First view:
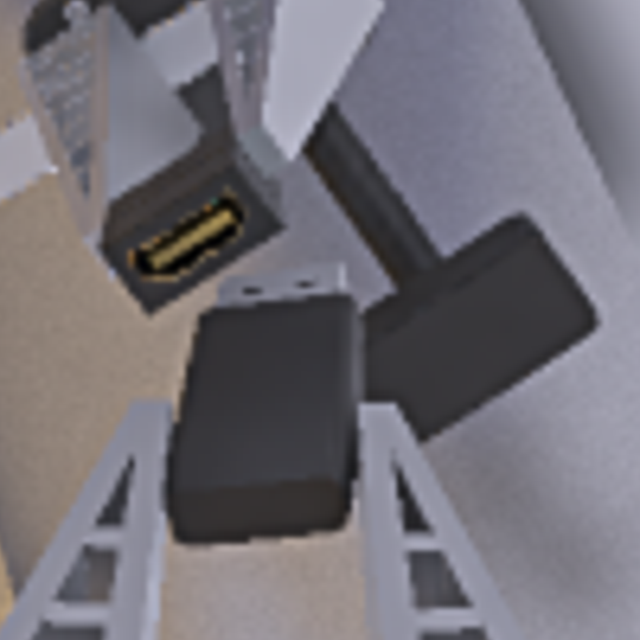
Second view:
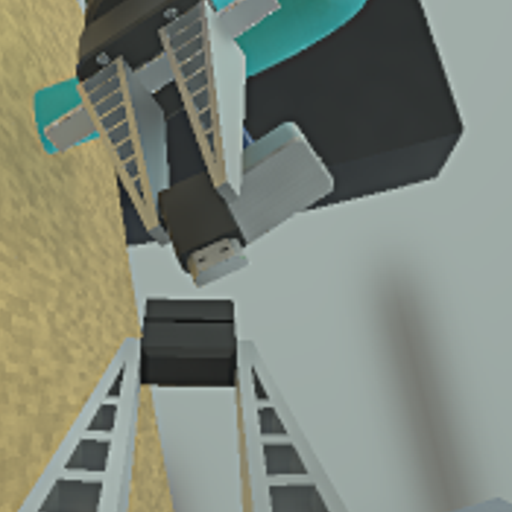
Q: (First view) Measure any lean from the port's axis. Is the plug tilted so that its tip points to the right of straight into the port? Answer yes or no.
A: yes

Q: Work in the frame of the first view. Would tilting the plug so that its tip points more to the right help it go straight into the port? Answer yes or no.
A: no

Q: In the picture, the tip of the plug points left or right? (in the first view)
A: right

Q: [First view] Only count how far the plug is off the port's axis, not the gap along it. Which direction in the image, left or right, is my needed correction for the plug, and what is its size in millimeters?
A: Left, 11 mm

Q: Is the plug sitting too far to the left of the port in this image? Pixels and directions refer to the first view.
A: No

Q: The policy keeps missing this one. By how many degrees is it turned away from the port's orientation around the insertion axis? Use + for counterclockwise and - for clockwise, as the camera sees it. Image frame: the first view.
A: -24°

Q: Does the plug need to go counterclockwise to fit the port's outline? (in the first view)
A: Yes

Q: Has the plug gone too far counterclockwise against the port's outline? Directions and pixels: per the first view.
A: No

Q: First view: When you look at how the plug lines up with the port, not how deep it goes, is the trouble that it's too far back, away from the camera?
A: Yes

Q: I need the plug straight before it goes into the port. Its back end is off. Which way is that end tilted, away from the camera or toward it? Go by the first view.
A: Away from the camera.

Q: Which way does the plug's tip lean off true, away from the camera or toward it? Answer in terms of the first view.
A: Toward
